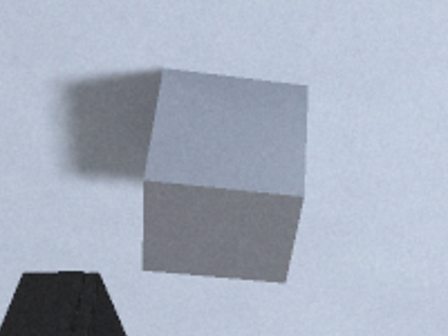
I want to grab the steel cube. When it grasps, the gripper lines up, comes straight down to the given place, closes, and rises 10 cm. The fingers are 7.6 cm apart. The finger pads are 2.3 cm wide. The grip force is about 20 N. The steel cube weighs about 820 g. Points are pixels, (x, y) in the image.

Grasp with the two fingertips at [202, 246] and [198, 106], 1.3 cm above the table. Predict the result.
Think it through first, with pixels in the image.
Way in: a finger hits the steel cube at [148, 184].
Answer: A finger hits the steel cube on the way in.
